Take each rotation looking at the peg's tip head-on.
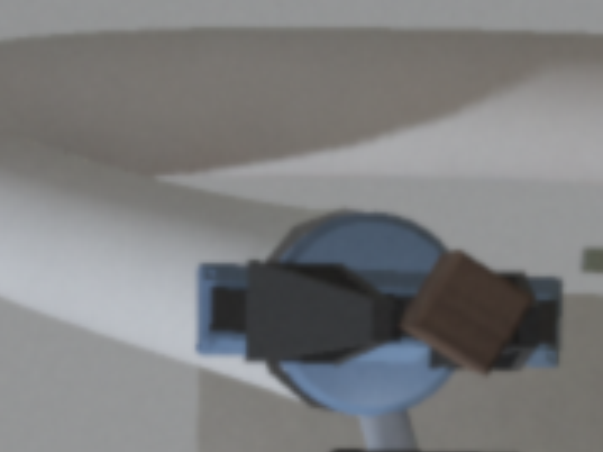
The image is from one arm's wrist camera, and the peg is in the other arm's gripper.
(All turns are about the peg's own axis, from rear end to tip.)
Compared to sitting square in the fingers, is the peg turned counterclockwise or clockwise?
clockwise
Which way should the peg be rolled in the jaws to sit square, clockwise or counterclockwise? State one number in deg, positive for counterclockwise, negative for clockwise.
30
